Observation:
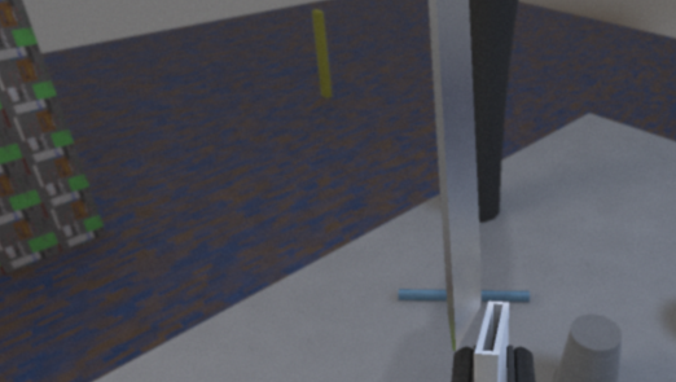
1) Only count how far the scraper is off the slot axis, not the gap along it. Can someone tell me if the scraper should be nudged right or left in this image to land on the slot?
It should be nudged right.
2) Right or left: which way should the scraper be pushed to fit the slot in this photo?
It should be pushed to the right.
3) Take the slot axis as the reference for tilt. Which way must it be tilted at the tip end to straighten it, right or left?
left
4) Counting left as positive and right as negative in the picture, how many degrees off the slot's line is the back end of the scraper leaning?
3°
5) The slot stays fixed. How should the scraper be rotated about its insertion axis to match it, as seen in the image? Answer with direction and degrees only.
counterclockwise 6 degrees
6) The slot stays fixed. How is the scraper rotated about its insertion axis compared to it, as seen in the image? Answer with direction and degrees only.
clockwise 6 degrees
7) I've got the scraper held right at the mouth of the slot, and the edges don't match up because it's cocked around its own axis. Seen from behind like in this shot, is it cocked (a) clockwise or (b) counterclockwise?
a
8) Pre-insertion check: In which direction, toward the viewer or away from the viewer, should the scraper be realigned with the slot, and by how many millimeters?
Away from the viewer, 2.0 mm
